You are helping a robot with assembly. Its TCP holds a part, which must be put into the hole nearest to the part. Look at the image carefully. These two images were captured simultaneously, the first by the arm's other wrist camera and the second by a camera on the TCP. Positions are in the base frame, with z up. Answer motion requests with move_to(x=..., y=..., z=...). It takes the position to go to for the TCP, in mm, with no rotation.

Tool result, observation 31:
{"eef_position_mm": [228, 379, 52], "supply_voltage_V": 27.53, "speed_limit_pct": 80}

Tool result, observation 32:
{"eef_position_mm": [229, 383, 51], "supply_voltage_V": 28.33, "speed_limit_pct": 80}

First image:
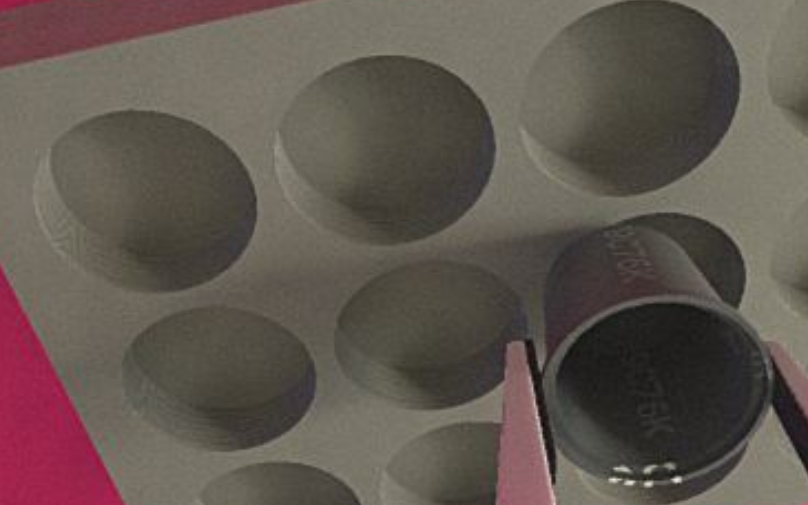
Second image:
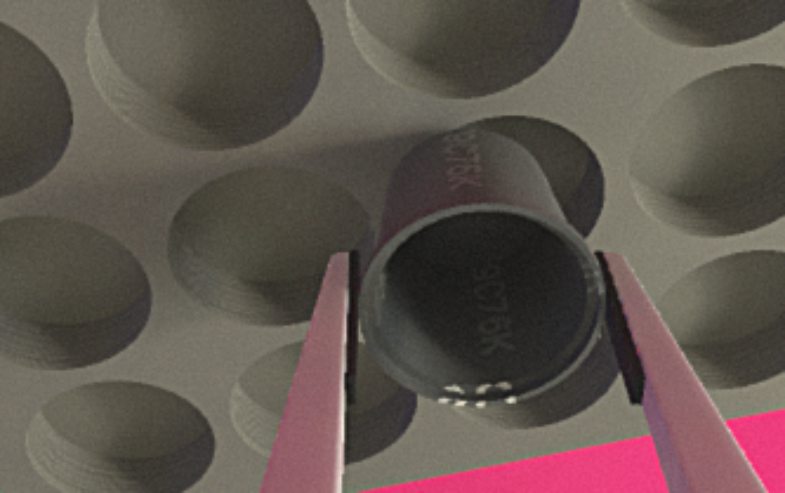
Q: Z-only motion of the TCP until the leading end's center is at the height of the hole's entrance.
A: move_to(x=229, y=383, z=47)
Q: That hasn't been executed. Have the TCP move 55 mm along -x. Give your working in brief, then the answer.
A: Now at [229, 383, 51]
Move by [-55, 0, 0]
x: 229 - 55 = 174
y: 383 + 0 = 383
z: 51 + 0 = 51
Answer: move_to(x=174, y=383, z=51)
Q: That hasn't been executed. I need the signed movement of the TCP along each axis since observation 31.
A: [1, 4, -1]
